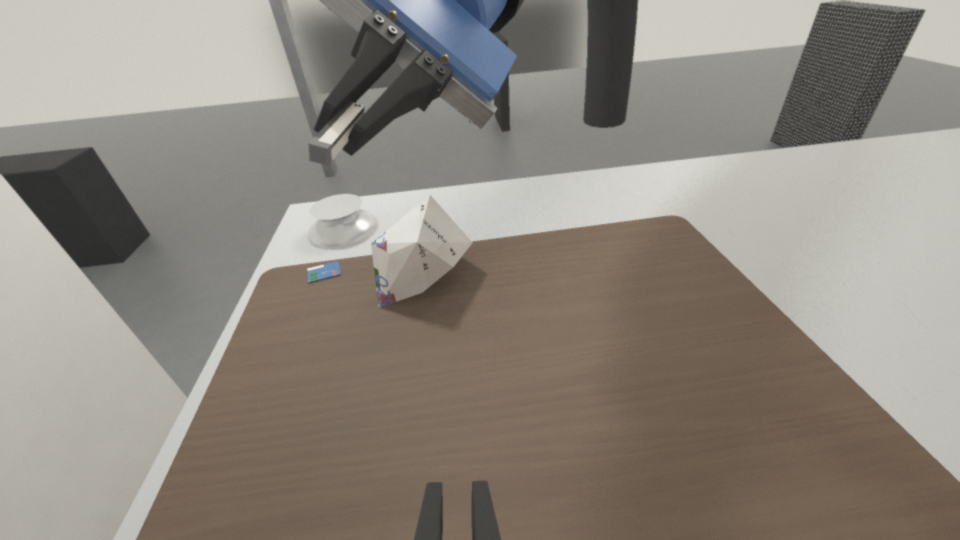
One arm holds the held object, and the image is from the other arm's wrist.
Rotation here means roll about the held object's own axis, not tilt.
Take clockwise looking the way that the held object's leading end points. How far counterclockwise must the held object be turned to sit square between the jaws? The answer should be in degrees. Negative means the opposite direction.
+23
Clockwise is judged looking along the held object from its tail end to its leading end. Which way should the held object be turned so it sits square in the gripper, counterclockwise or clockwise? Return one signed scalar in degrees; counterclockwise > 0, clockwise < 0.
+23
